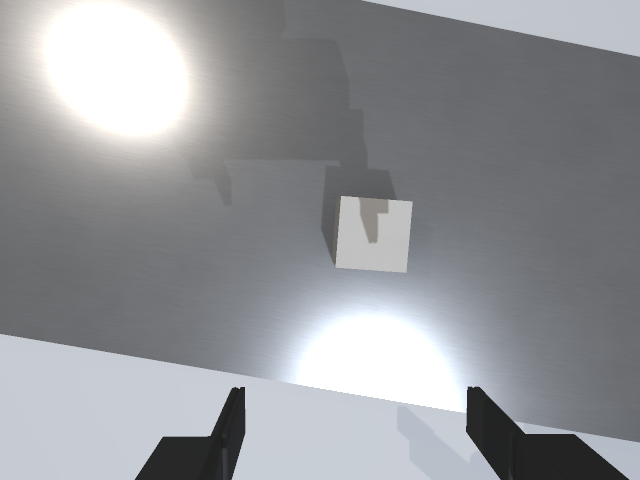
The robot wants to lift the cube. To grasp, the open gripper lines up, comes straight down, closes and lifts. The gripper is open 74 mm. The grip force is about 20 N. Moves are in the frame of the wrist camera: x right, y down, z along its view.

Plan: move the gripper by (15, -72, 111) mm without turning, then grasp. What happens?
It's held firmly, and lifts cleanly.
